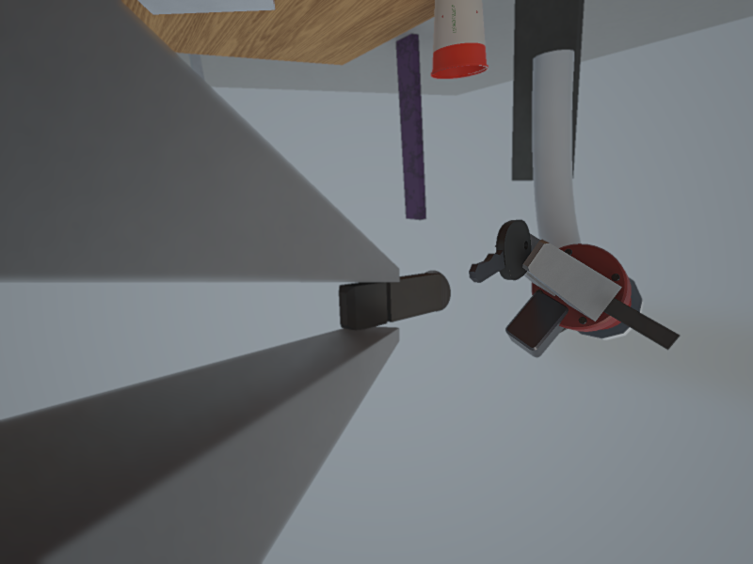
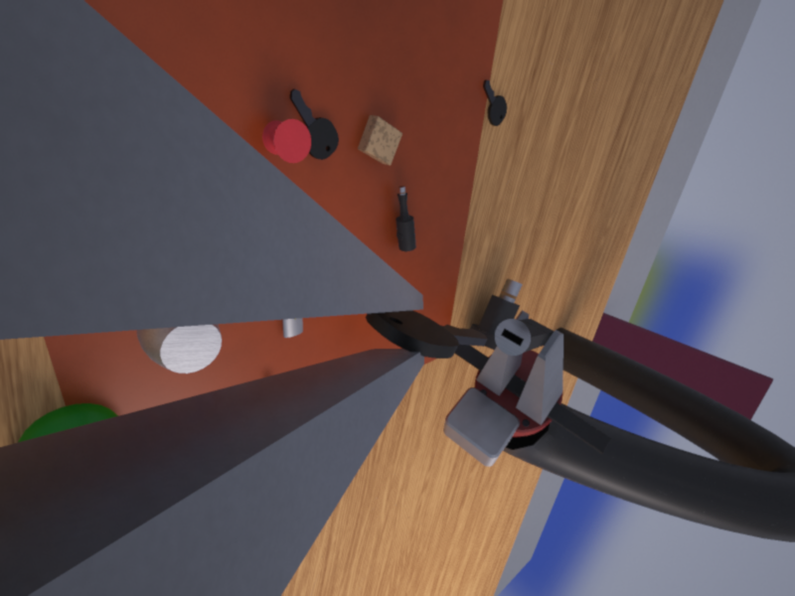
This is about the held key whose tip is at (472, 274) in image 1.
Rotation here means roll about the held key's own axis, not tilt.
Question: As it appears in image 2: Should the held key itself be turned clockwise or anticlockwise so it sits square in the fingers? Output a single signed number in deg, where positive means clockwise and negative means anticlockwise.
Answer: -27.4
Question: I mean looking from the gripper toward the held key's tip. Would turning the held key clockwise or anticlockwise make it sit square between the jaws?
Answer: anticlockwise
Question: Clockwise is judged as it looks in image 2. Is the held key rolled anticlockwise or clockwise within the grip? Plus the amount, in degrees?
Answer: clockwise, 27.4 deg
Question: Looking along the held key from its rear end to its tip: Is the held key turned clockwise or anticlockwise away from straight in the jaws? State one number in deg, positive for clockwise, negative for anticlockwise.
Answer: +27.4
